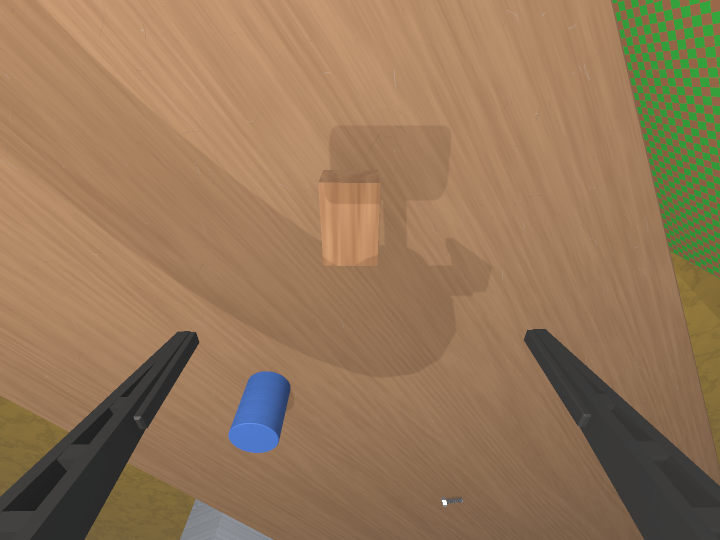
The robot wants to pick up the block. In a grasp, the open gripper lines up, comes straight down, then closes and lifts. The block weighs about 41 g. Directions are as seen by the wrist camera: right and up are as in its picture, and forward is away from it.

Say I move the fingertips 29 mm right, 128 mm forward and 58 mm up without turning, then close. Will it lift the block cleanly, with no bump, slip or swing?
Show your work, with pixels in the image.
Open fingertips: (333, 214) and (473, 212)
Their height above the table: 13 mm
Way in: a finger hits the block at (329, 226).
Answer: No.

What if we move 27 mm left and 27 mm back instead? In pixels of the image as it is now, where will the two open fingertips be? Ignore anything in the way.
(7, 362) and (459, 359)

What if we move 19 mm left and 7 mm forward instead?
(149, 332) and (453, 330)

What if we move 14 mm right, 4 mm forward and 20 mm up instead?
(249, 268) and (562, 266)

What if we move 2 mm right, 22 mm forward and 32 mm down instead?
(235, 412) and (499, 410)
